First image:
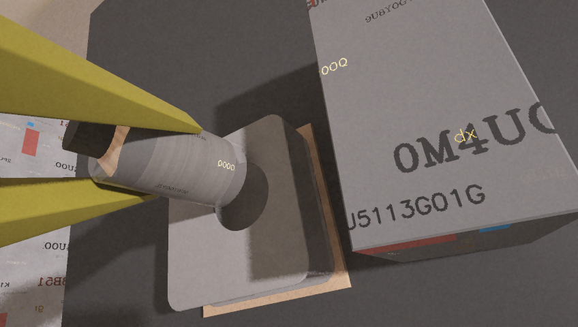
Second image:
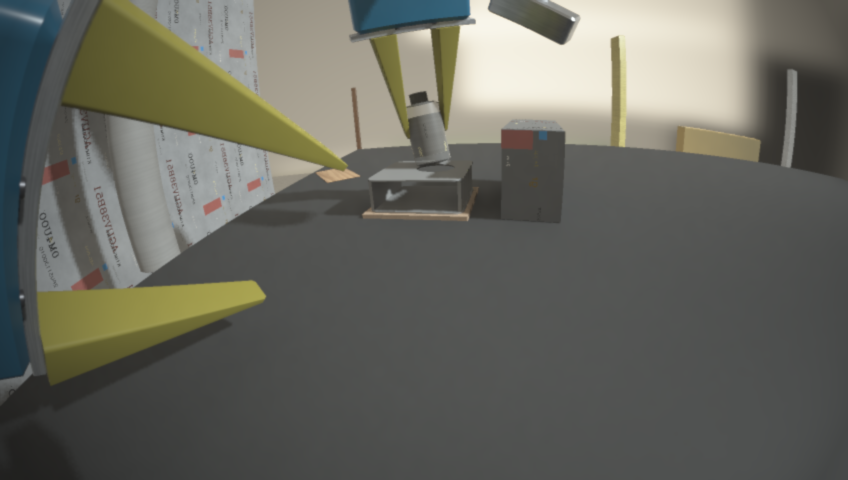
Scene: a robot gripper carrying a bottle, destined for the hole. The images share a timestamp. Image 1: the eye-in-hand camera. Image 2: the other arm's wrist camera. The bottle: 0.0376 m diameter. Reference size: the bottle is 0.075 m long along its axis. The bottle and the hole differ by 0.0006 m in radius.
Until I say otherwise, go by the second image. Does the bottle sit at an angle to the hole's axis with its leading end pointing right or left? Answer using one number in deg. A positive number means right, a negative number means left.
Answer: 9

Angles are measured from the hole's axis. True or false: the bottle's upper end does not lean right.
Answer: true

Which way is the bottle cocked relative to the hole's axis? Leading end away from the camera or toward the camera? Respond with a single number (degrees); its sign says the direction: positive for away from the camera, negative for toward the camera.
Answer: -5

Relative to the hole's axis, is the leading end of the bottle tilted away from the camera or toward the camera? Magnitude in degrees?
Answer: 5 deg toward

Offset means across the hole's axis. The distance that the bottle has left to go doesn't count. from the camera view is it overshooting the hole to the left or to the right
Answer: to the left

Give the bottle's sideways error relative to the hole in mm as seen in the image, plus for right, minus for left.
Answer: -2.0 mm

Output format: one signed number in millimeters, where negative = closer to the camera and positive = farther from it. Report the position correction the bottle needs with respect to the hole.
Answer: -13.9

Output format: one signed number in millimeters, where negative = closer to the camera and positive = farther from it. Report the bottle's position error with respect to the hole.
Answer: 13.9
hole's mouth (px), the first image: [239, 195]
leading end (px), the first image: [226, 175]
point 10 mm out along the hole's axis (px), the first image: [227, 191]
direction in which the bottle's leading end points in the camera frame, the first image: [0.63, 0.28, 0.72]
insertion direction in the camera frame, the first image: [0.48, 0.31, 0.82]
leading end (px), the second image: [433, 162]
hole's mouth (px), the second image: [435, 167]
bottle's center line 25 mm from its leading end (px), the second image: [428, 139]
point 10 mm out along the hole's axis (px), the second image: [435, 158]
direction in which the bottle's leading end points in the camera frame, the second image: [0.22, 0.92, 0.31]
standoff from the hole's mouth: 3.1 mm
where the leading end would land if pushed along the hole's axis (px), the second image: [433, 165]
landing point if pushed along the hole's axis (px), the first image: [230, 177]

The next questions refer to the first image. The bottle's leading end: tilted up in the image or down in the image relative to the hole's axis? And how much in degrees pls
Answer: 4 deg up
